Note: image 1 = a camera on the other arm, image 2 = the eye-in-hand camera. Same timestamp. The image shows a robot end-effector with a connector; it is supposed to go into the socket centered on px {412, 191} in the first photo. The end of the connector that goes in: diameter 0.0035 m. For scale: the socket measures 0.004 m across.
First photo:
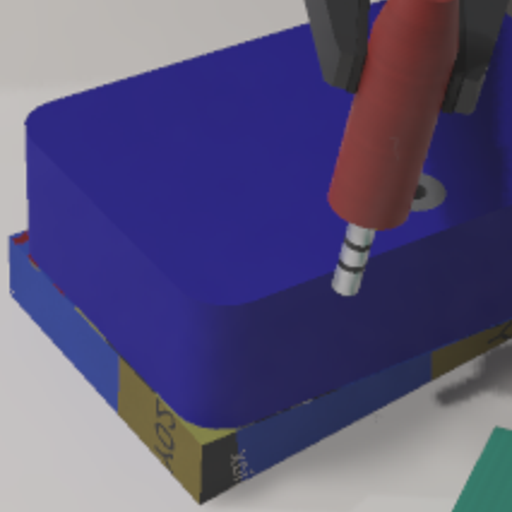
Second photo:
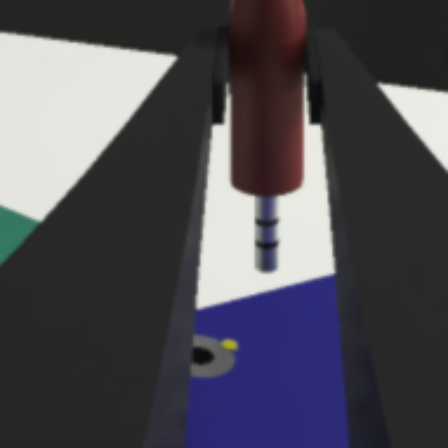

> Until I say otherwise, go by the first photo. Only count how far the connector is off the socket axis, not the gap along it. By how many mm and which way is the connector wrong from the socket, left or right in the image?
8 mm left
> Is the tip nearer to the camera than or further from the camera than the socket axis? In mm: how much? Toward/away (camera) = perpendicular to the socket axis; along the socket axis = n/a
nearer, 24 mm
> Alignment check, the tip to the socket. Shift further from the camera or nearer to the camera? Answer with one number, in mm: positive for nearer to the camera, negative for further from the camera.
-24
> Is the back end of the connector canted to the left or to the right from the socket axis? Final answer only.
right
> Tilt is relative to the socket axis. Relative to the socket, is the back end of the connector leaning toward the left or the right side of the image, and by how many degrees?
Toward the right side, 8 degrees
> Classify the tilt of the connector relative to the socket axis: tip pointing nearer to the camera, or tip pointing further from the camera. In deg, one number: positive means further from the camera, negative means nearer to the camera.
0
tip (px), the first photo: [344, 289]
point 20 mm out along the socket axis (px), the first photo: [426, 67]
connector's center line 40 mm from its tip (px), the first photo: [418, 28]
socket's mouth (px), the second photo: [198, 356]
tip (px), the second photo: [266, 269]
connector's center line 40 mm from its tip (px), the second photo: [266, 5]
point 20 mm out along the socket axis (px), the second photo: [219, 213]
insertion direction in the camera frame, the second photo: [-0.15, 0.95, 0.28]
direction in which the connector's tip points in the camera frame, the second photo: [0.00, 0.96, 0.28]
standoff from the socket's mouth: 0 mm
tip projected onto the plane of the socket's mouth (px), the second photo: [266, 271]
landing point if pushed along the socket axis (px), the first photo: [344, 291]
